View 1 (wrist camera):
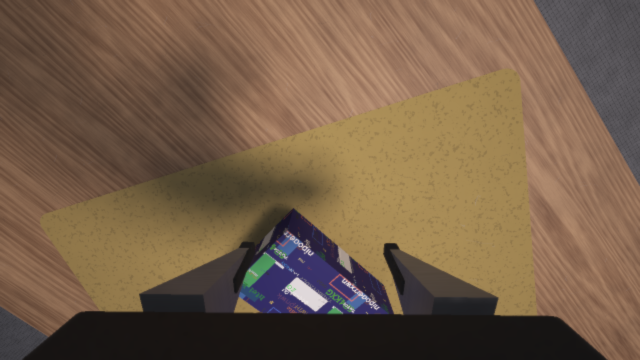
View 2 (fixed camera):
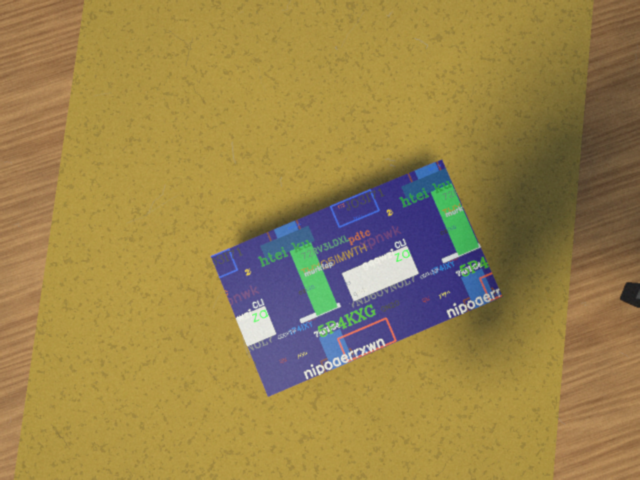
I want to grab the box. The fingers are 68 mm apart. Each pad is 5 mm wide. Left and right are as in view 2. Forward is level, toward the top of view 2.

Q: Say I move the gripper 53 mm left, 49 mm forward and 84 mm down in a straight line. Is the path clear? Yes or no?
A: No
